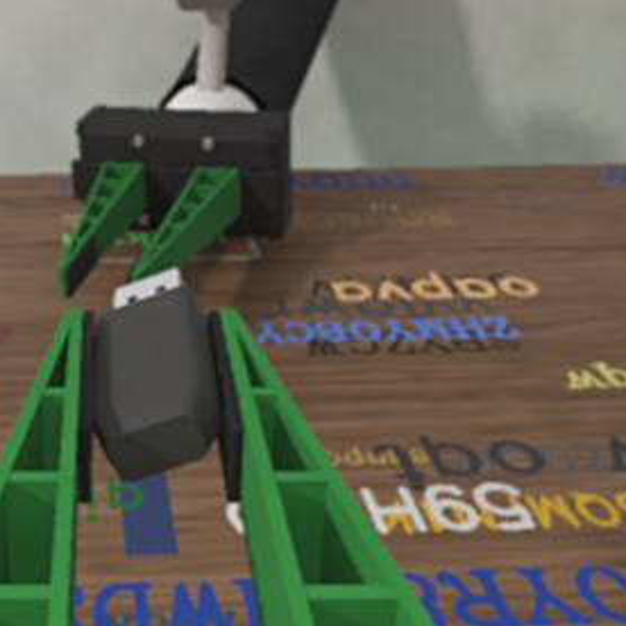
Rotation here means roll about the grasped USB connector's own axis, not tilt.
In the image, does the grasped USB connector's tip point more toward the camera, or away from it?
Away

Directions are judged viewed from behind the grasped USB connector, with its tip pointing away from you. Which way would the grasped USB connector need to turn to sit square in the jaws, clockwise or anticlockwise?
Clockwise

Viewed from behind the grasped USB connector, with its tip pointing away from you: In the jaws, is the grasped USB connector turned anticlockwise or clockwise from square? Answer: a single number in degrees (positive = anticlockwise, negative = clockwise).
22

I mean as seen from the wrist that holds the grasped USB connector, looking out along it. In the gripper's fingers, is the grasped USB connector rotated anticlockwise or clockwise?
Anticlockwise

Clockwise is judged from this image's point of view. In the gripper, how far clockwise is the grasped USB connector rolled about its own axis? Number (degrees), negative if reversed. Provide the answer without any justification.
-22
